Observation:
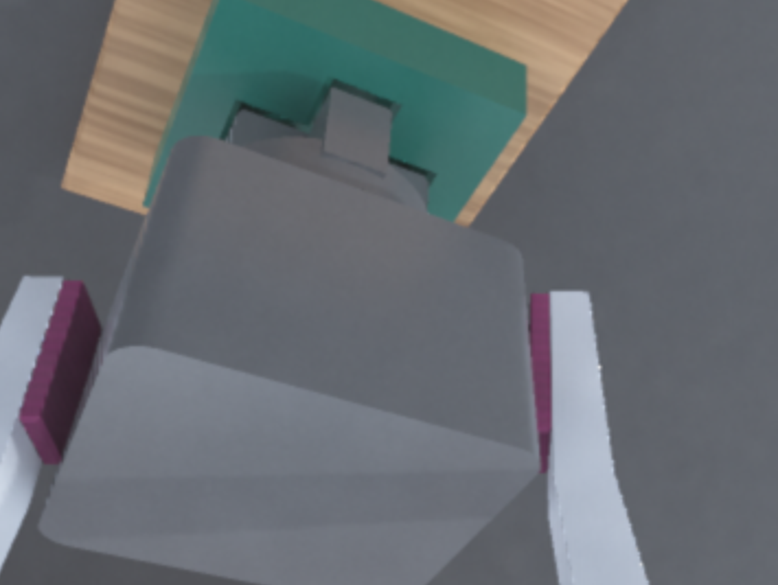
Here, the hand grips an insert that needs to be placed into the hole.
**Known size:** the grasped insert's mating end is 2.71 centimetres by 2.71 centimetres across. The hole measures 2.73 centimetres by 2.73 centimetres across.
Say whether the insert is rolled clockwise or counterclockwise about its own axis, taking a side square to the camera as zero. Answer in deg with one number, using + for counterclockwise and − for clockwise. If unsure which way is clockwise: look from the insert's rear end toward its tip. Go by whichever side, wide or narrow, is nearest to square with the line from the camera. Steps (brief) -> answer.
Across its tip, its midline runs from (234, 129) to (413, 194)
Square to the camera, that would run from (230, 146) to (419, 178)
So it's rolled about 15° clockwise
=> -15
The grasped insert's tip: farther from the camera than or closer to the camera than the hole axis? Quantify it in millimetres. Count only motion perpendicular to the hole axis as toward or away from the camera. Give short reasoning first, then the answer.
Tip at (326, 162), hole at (327, 162)
Gap along the axis ≈ 2.8 mm
Pushed straight in, it lands at (328, 148)
Its miss has a component of 13.5 px closer to the camera
Scale that way ≈ 5.18 px/mm
Offset = 13.5 / 5.18 = 2.6 mm
=> 2.6 mm closer
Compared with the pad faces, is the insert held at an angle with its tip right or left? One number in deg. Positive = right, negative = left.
-1
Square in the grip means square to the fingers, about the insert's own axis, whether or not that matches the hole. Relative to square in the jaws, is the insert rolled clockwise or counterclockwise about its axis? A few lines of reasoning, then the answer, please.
Across its tip, its midline runs from (234, 129) to (413, 194)
Square in the fingers, that would run from (232, 160) to (420, 165)
So it's rolled about 26° clockwise
=> clockwise
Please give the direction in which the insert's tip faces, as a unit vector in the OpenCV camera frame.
[-0.03, -0.81, 0.58]
